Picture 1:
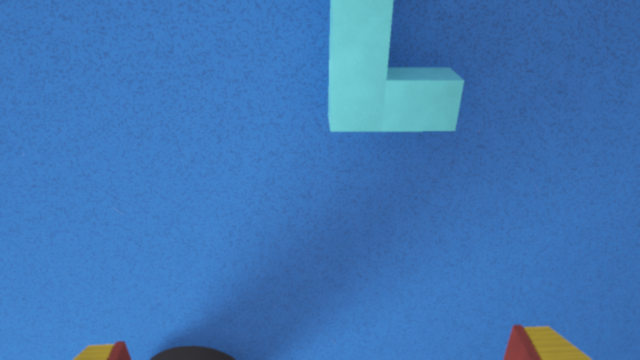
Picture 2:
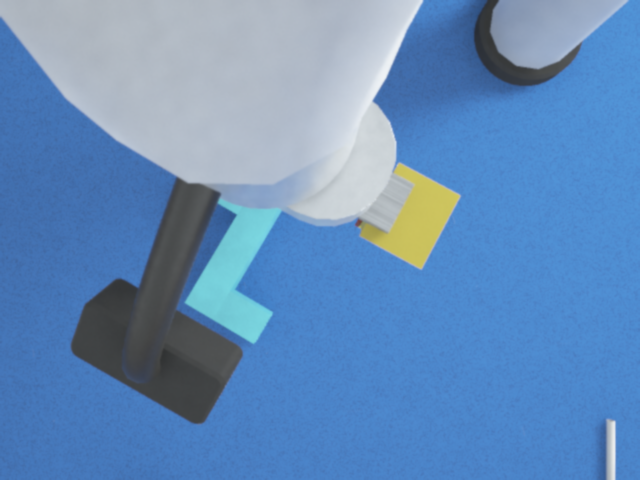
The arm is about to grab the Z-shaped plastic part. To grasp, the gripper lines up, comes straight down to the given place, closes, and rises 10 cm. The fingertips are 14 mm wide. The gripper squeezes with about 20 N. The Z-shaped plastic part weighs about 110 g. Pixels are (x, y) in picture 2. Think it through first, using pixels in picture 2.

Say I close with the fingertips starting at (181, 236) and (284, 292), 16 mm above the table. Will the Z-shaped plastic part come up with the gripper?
Way in: clear.
The fingers overlap it by 8 mm from their tips.
Width at the pads: 27 mm
Once gripped, the pads press on it head-on.
Weight: about 110 g
Center of mass: (236, 253), 9 mm horizontally from the middle of where it's gripped
The pads can hold that.
Answer: Yes
